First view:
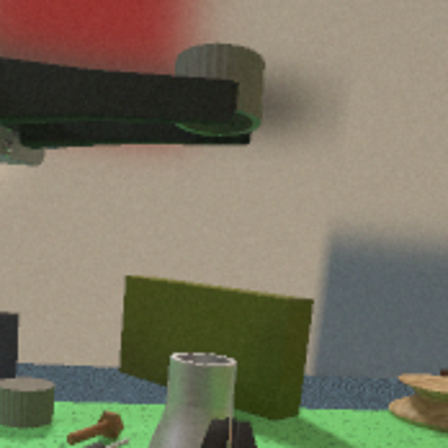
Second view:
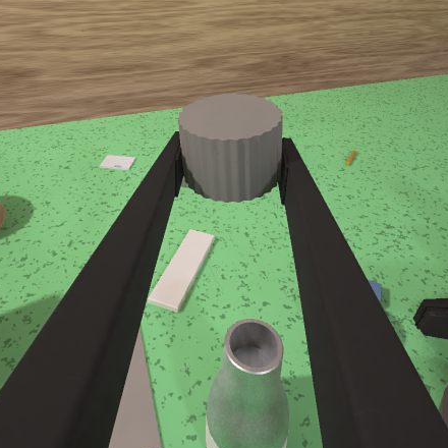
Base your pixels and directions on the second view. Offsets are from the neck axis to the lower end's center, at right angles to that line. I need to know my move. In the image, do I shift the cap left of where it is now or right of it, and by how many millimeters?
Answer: Right of it, 12.2 mm
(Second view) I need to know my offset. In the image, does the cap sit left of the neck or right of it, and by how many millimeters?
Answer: Left of it, 12.2 mm
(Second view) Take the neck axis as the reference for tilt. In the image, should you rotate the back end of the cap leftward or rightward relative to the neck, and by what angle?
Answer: Rightward, 5°
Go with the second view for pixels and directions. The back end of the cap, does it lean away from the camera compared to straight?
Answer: No
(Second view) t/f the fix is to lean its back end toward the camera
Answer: false
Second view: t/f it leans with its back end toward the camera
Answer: true
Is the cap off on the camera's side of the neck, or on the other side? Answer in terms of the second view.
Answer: the camera's side
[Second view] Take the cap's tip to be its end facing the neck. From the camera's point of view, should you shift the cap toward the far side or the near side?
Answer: The far side
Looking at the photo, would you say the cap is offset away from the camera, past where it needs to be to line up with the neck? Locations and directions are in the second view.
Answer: No
